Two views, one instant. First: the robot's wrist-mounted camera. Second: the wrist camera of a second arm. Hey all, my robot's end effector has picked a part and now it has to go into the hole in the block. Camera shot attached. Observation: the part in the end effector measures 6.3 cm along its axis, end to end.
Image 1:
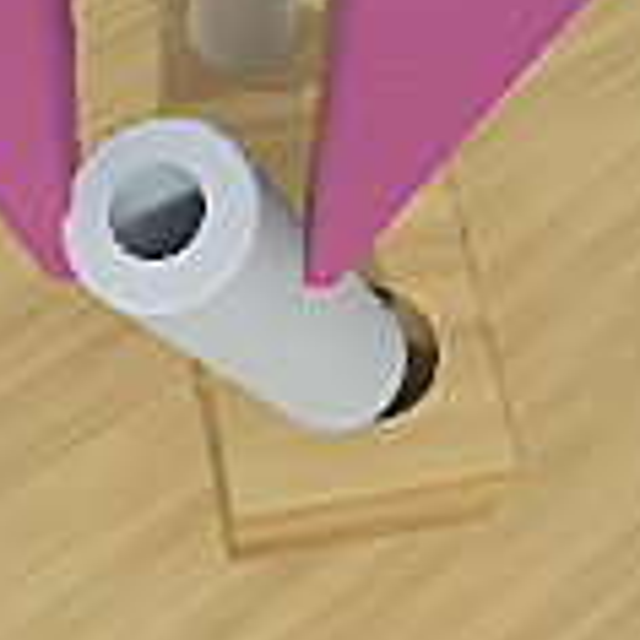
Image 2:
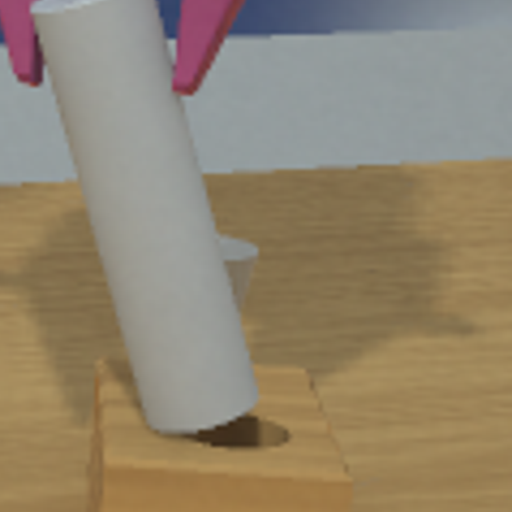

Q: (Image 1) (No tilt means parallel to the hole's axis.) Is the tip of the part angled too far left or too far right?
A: Too far right

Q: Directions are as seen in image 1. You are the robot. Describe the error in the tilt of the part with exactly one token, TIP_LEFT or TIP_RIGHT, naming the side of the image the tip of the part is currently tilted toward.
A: TIP_RIGHT

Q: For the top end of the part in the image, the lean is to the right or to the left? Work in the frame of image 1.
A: left

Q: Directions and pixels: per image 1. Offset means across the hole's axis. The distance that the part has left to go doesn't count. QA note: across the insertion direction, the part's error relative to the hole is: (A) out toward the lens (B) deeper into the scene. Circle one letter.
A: A

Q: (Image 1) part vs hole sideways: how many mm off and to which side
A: 3 mm, left

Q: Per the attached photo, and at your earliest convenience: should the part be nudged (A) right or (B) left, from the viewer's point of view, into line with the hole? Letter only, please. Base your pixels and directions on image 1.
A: A

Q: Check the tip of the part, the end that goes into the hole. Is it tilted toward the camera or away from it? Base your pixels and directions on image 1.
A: Away from it
